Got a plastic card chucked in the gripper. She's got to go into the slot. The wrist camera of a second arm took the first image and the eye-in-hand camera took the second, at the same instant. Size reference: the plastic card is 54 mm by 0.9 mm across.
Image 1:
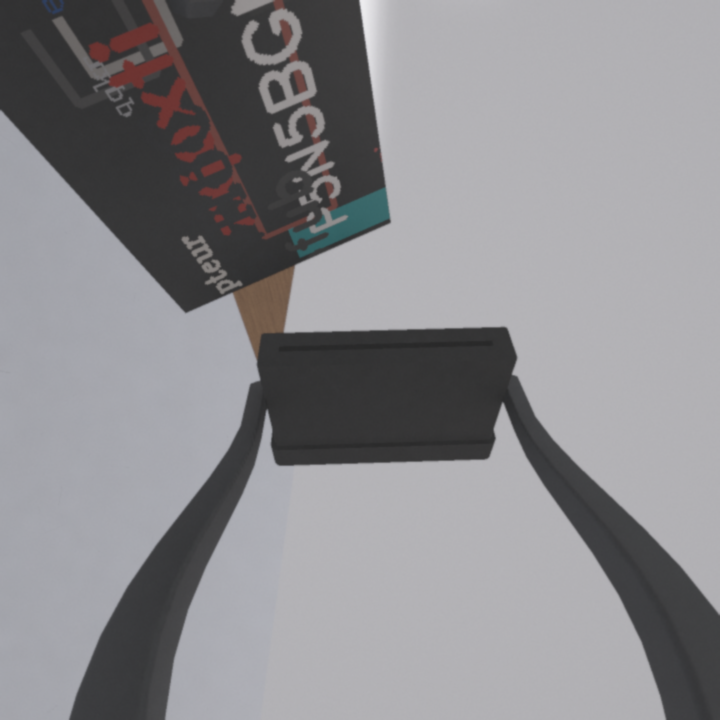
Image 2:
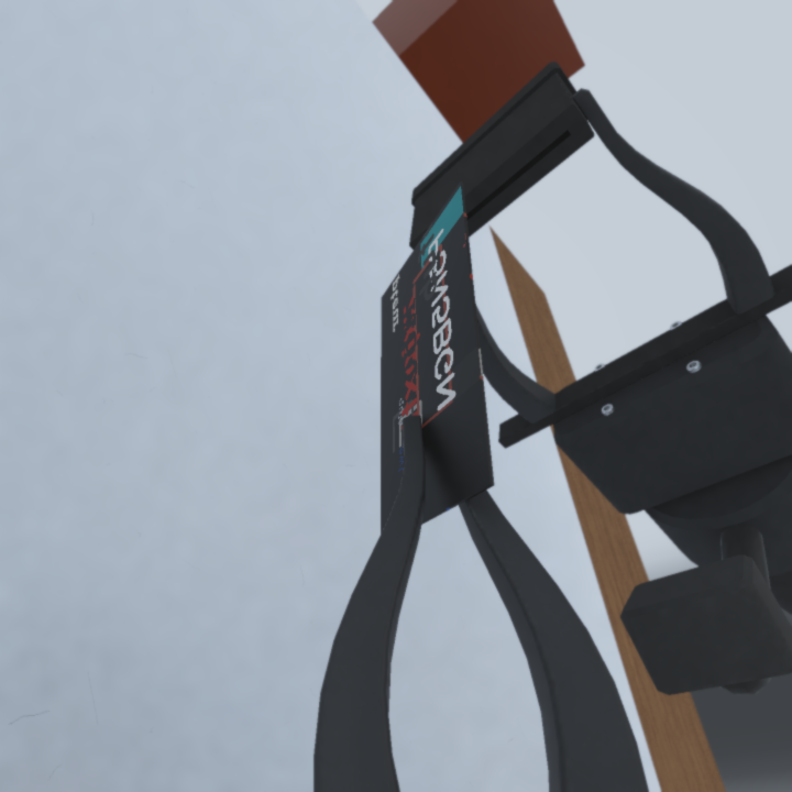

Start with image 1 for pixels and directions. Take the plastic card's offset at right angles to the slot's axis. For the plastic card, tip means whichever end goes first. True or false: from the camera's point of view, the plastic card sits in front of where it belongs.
False
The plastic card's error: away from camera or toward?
Away from the camera.
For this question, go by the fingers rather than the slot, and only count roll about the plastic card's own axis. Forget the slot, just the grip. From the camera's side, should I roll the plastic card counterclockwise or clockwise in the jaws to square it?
counterclockwise
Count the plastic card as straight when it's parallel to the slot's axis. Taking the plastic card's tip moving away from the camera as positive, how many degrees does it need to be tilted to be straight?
-16°
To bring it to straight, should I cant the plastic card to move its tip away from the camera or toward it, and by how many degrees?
Tip toward the camera, 16°
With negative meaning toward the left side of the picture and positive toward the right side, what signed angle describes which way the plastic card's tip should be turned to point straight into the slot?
-9°
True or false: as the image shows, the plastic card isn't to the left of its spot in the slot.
False
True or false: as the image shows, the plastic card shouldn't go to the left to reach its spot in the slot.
True
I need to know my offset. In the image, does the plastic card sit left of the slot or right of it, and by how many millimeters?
Left of it, 23 mm
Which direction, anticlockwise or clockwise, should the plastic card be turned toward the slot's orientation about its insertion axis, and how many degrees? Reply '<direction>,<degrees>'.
clockwise,20
